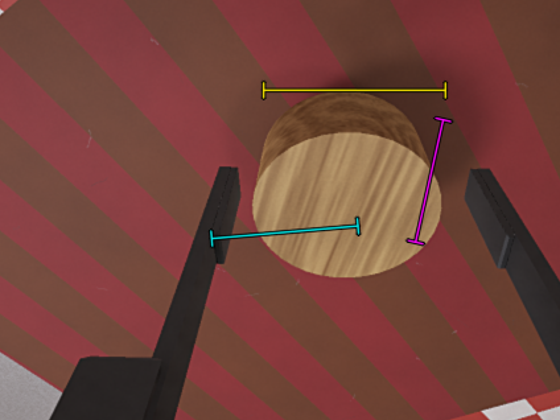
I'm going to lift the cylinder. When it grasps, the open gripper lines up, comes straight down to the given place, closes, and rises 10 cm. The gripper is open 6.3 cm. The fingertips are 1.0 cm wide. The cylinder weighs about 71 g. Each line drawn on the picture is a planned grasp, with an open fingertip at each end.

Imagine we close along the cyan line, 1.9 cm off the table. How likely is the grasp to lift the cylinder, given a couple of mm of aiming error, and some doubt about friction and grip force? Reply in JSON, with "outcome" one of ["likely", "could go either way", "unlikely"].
{"outcome": "unlikely"}
